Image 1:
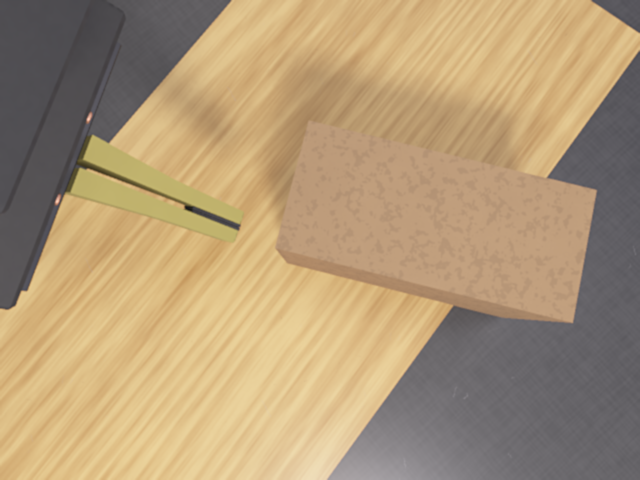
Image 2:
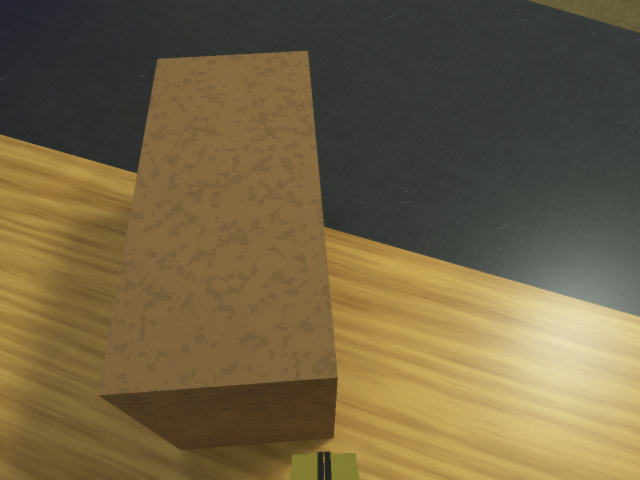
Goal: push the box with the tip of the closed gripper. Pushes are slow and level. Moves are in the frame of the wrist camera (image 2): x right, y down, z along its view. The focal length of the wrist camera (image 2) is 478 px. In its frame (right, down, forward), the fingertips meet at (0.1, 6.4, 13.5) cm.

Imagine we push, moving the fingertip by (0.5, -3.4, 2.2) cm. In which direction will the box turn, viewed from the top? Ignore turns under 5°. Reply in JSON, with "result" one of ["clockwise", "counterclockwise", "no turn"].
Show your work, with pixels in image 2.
The push goes from (324, 467) to (339, 332).
In image 2, it goes mostly up.
The center of mass is at (245, 247). Projected to the push's height, it's at (229, 189).
The push's line passes right of the center of mass.
Pushing up, right of the center of mass, turns it counterclockwise.
Answer: {"result": "counterclockwise"}
